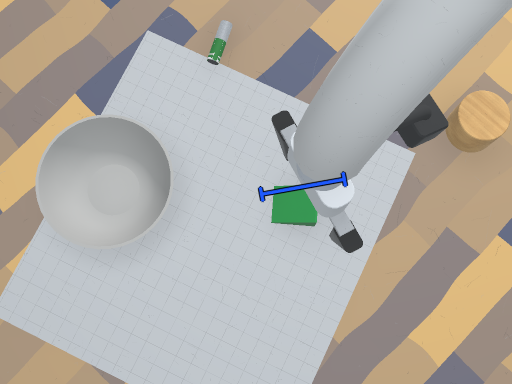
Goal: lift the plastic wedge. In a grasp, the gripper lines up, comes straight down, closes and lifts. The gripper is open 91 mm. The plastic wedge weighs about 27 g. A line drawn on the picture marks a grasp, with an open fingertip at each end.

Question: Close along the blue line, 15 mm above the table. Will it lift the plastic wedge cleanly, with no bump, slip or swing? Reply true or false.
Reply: false
